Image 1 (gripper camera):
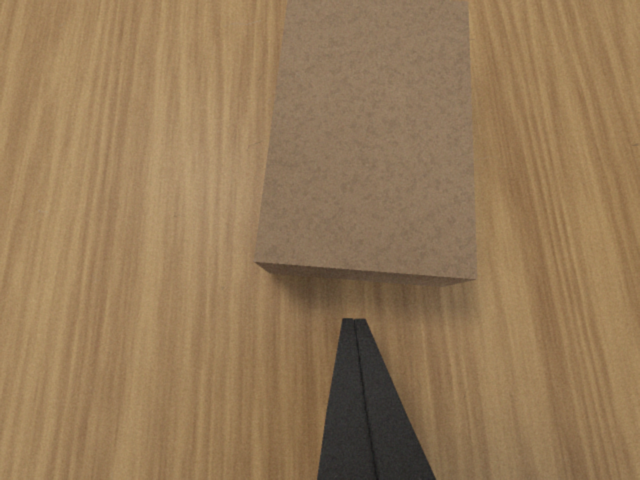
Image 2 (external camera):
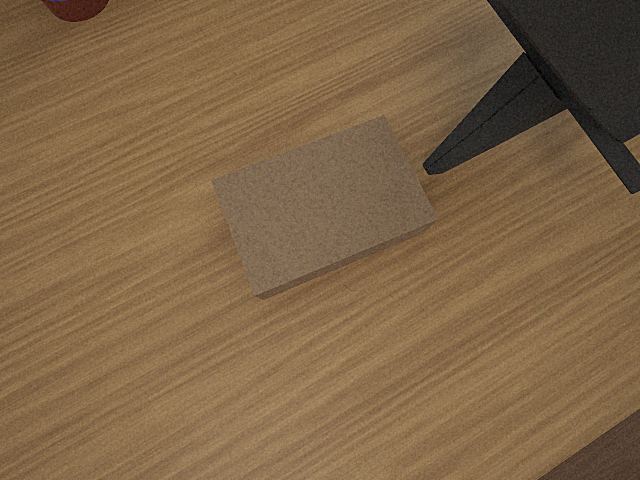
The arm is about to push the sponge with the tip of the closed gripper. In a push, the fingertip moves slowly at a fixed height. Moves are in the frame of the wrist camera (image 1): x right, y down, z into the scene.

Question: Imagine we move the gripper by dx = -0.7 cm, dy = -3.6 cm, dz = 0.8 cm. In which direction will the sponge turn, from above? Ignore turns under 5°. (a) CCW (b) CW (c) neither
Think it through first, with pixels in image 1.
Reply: The push goes from (352, 335) to (329, 228).
In image 1, it goes mostly up.
The center of mass is at (366, 141). Projected to the push's height, it's at (363, 151).
The push's line passes left of the center of mass.
Pushing up, left of the center of mass, turns it clockwise.
Answer: b
